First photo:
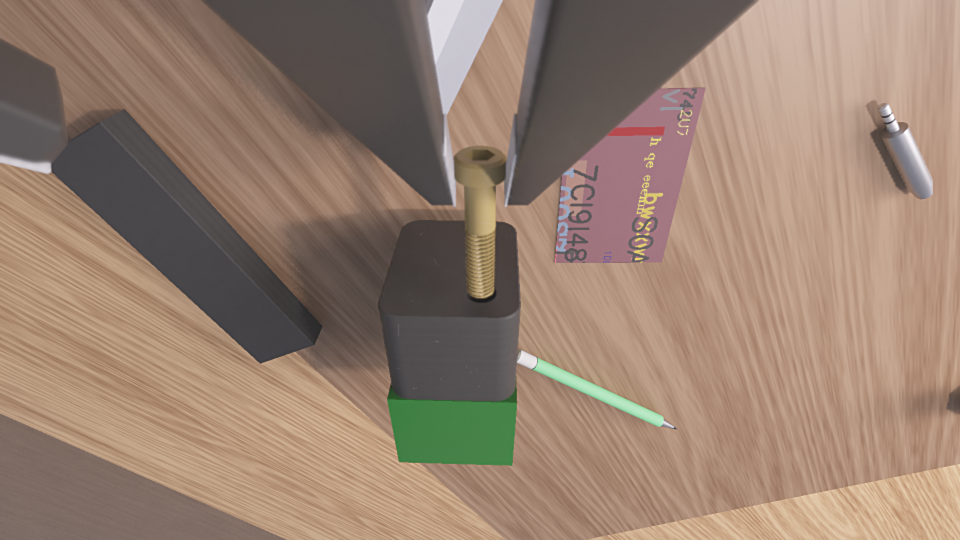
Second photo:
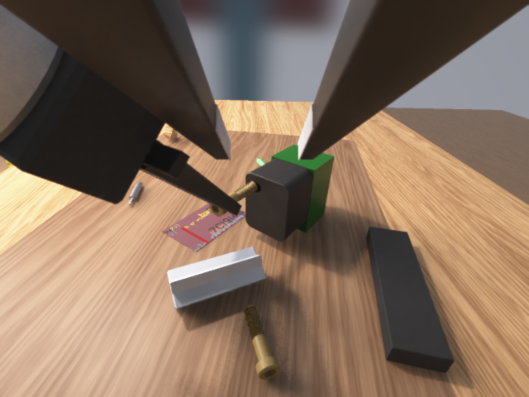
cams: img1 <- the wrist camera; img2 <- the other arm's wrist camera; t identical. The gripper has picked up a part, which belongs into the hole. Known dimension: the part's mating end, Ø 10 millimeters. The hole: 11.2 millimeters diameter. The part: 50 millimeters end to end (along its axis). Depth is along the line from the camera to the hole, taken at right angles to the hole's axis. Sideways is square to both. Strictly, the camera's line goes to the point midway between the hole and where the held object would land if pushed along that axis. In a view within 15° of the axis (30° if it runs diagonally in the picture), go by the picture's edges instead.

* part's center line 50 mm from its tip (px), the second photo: (215, 208)
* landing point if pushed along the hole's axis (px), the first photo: (480, 300)
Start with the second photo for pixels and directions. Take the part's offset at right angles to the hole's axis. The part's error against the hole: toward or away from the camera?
Toward
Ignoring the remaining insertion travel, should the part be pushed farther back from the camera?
Yes.
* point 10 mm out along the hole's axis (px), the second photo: (249, 191)
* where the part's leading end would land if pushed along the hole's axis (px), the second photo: (256, 184)
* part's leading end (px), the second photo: (253, 186)
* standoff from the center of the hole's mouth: 5 mm
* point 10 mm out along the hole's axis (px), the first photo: (481, 271)
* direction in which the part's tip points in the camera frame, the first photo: [0.00, 0.80, 0.60]
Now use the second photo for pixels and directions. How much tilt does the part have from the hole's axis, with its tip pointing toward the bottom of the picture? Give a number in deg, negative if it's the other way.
0
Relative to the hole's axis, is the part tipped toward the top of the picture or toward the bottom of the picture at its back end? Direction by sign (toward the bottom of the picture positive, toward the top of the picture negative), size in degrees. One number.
0
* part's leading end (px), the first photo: (480, 289)
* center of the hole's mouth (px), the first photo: (481, 293)
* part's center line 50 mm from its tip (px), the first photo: (479, 155)
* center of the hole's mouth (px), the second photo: (256, 187)
